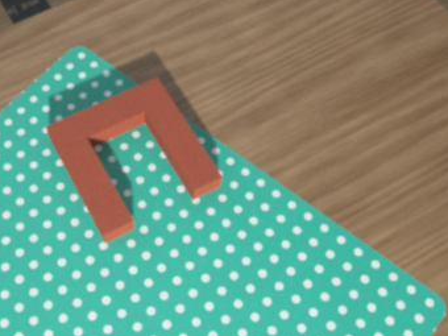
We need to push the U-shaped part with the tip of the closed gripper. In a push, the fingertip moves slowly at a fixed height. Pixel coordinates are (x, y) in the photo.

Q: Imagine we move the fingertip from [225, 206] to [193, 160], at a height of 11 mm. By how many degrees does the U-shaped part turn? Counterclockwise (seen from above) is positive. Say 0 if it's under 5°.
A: 12
